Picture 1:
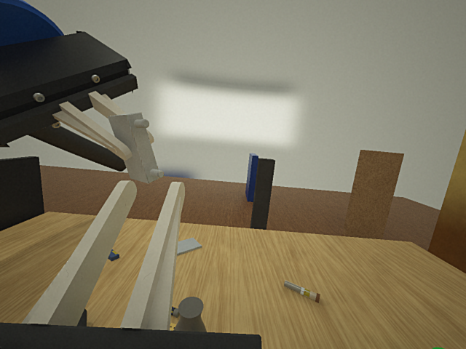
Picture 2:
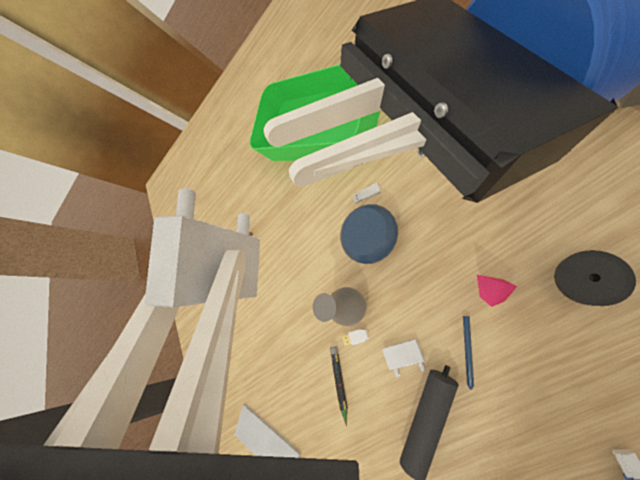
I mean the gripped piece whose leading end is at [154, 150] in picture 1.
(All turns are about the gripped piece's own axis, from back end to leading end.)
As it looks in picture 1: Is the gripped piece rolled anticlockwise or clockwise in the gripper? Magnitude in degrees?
15 deg clockwise
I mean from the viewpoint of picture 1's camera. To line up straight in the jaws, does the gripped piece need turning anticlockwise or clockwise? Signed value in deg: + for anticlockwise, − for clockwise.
15
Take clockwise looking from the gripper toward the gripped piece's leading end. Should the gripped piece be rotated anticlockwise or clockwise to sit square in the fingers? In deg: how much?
15 deg clockwise
